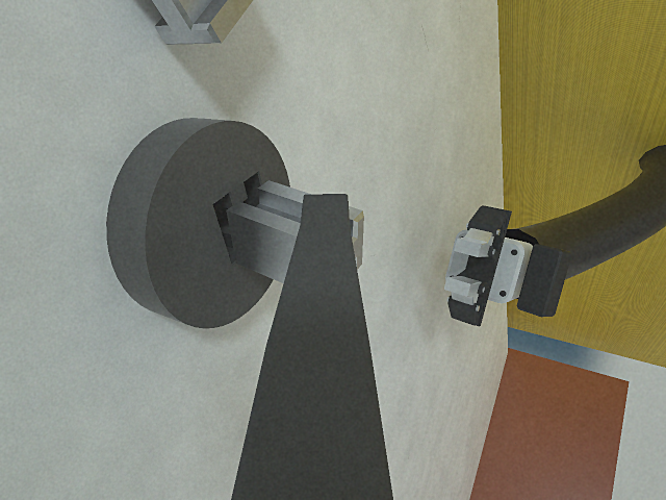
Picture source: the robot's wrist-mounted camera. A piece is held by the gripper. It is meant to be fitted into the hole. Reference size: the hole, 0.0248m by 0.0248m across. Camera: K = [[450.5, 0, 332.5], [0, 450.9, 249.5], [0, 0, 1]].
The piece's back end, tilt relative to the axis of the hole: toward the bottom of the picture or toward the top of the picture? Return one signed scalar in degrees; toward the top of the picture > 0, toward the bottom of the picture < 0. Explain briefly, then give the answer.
Tip at (249,220)
20 mm back along its center line: (294,237)
If it were straight, that would be at (294,230)
The difference has a component of 7.4 px toward the bottom of the picture
At about 2.88 px/mm, that's 7.4 / 2.88 = 2.6 mm
Its back end leans asin(2.6 / 20) = 7° that way, so its tip points toward the top of the picture
=> -7

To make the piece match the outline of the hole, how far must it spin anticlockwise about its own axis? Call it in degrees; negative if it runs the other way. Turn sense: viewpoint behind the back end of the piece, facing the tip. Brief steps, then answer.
Across its tip, its midline runs from (246,196) to (253,242)
Matched to the hole, that would run from (246,196) to (253,242)
So it's rolled about 0°
=> 0

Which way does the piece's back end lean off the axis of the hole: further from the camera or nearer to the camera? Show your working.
If it were straight, the piece would be seen about 51° from end-on
It's seen about 55° from end-on
Its back end leans 55 - 51 = 4° further from the camera, so its tip points nearer to the camera
=> further
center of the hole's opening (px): (245,218)
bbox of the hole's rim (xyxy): [216, 175, 270, 261]
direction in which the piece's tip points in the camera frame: [-0.85, -0.32, 0.41]
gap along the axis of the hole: 1.9 mm
